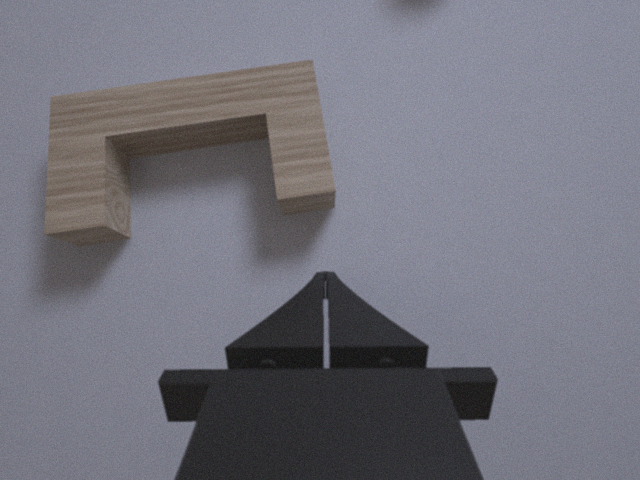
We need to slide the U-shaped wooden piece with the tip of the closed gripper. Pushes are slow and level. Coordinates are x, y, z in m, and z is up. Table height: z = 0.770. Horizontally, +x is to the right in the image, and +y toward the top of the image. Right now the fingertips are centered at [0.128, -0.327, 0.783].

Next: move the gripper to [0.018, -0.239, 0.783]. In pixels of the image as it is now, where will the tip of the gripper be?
[131, 124]

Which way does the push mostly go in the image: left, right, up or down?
left

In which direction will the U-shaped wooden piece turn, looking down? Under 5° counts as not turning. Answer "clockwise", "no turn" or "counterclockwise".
clockwise

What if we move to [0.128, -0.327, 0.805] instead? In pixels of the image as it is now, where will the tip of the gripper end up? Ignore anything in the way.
[325, 268]

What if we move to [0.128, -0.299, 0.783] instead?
[325, 224]

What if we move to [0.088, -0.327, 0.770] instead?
[250, 280]

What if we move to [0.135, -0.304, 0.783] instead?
[337, 233]

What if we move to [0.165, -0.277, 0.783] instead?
[394, 183]
